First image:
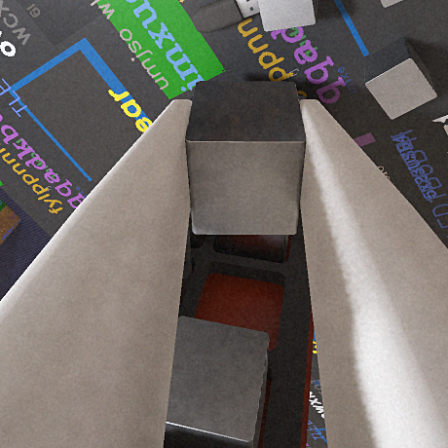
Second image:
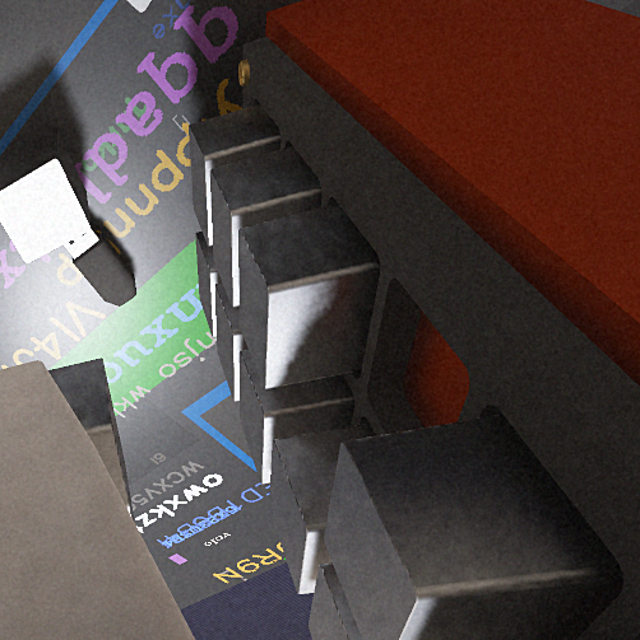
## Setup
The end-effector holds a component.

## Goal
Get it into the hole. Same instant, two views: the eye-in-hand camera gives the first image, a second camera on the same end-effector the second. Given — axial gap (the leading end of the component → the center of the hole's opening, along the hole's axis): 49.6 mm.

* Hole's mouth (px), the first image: (238, 301)
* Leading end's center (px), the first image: (244, 197)
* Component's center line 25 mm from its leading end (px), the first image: (245, 119)
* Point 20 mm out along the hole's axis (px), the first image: (238, 260)
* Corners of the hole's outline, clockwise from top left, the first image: (208, 259), (286, 273), (275, 352), (183, 334)
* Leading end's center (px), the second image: (119, 446)
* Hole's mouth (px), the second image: (408, 389)
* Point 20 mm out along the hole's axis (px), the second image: (285, 411)
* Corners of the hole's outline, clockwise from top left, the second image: (391, 271), (474, 377), (425, 504), (365, 396)
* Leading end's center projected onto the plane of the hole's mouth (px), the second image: (420, 392)
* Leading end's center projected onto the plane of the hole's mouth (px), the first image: (243, 312)
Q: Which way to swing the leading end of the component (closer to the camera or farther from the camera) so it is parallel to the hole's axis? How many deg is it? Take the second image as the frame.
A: Closer, 1°
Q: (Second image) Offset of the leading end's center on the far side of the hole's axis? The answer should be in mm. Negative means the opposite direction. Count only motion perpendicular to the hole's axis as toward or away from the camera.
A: -4
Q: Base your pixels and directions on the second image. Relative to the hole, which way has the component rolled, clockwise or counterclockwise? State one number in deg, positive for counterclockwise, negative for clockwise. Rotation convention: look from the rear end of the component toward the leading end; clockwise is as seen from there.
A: 11
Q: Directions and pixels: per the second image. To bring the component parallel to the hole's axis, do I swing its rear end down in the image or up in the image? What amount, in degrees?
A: Up, 1°
